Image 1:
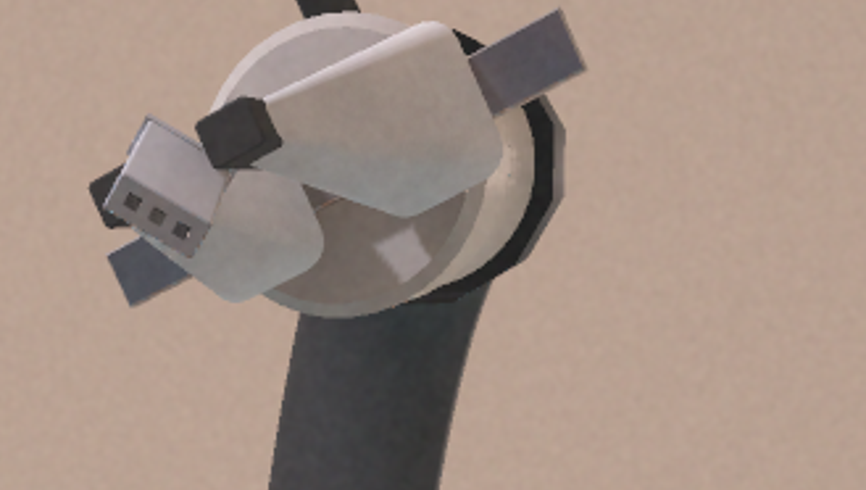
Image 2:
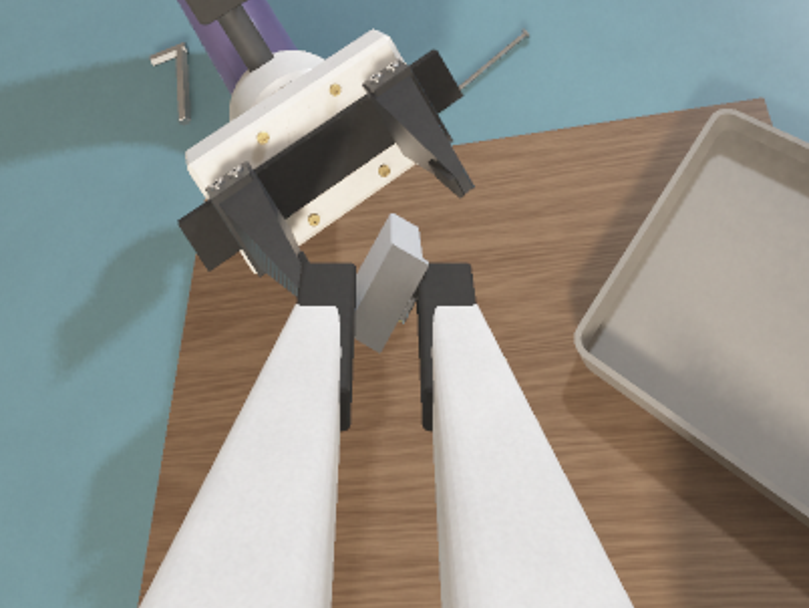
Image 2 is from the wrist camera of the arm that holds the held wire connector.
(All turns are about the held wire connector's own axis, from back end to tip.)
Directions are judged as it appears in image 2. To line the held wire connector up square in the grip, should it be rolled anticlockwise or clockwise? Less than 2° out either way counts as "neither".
Anticlockwise

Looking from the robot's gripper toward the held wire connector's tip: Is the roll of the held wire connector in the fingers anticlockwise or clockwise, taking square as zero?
Clockwise

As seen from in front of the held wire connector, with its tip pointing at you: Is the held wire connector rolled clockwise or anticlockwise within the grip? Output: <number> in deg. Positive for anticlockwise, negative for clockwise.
+30
